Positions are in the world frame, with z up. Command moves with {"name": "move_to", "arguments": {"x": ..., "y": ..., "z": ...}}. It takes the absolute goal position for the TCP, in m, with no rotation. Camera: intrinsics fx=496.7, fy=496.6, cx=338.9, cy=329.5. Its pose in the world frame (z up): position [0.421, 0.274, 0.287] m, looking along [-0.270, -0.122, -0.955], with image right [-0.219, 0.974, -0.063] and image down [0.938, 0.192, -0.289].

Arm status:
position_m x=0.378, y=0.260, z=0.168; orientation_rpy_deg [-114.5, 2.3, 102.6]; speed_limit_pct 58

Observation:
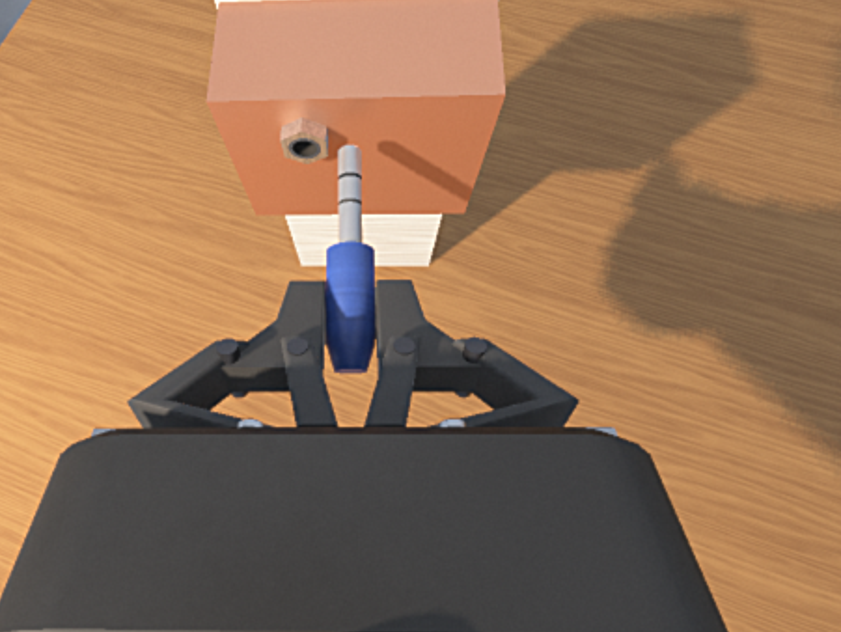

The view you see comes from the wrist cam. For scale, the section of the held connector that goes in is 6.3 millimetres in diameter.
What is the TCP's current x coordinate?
0.378 m
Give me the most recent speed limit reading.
58%
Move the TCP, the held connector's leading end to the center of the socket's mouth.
{"name": "move_to", "arguments": {"x": 0.378, "y": 0.247, "z": 0.165}}
